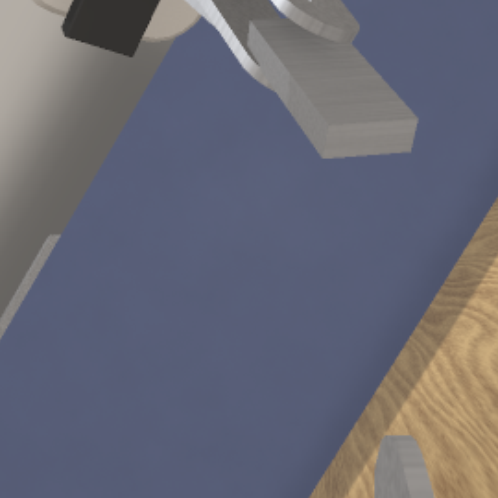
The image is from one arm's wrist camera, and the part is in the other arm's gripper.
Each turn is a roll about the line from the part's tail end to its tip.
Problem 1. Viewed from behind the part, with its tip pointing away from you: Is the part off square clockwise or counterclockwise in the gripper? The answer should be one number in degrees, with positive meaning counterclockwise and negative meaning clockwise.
-22

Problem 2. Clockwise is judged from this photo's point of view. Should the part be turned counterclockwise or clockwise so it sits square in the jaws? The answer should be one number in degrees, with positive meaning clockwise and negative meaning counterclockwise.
22

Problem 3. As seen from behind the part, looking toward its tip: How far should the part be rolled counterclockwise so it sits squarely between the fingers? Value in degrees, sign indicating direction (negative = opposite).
22

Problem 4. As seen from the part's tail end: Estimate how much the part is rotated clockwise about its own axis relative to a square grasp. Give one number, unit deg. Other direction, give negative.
22
